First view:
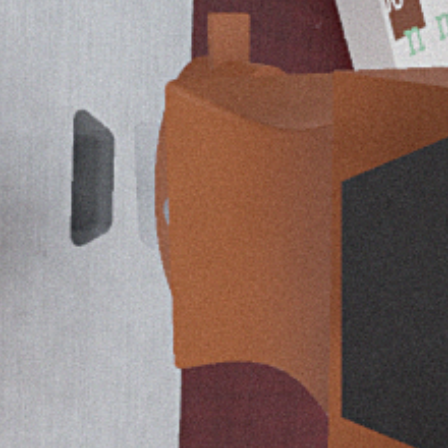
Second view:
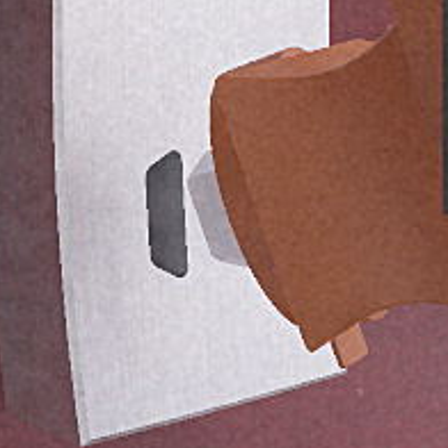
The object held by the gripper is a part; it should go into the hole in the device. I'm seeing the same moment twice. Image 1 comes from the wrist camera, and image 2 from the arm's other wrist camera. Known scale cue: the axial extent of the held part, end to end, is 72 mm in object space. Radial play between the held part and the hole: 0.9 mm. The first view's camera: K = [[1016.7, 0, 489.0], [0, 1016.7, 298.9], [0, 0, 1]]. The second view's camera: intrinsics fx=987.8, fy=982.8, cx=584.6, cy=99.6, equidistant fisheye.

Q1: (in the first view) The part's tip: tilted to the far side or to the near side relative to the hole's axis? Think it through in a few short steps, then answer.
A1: Tip at [150, 181]
20 mm back along its center line: [272, 214]
If it were straight, that would be at [286, 178]
The difference has a component of 13.0 px to the near side
At about 7.09 px/mm, that's 13.0 / 7.09 = 1.8 mm
Its tail end leans asin(1.8 / 20) = 5° that way, so its tip points to the far side
=> far side

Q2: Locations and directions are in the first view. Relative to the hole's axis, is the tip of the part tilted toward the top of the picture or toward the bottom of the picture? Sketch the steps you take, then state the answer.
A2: Tip at [150, 181]
20 mm back along its center line: [272, 214]
If it were straight, that would be at [286, 178]
The difference has a component of 35.7 px toward the bottom of the picture
At about 10.18 px/mm, that's 35.7 / 10.18 = 3.5 mm
Its tail end leans asin(3.5 / 20) = 10° that way, so its tip points toward the top of the picture
=> up

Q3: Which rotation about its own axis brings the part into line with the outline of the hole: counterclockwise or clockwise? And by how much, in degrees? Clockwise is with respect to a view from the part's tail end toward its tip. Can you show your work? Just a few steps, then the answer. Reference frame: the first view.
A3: Across its tip, its midline runs from [147, 127] to [152, 234]
Matched to the hole, that would run from [158, 127] to [142, 235]
So it's rolled about 13° counterclockwise
=> clockwise, 13 deg

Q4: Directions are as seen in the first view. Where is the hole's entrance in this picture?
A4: [93, 179]

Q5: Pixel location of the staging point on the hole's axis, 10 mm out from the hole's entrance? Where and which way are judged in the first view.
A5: [152, 177]

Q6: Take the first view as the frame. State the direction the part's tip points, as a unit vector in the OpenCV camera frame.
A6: [-0.79, -0.23, 0.57]

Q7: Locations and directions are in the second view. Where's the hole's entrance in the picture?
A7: [166, 215]

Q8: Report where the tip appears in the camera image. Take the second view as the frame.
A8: [209, 215]

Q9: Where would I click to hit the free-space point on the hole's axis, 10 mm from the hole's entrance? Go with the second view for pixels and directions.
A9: [216, 218]

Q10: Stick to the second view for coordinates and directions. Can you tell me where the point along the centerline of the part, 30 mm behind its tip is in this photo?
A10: [417, 164]

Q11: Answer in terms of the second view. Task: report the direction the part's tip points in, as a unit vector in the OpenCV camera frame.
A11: [-0.87, 0.23, 0.44]

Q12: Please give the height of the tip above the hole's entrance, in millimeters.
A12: 9.2 mm

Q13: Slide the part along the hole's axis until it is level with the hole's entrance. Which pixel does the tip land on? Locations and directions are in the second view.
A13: [163, 212]

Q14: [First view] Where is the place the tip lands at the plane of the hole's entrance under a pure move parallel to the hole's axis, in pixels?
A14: [96, 183]
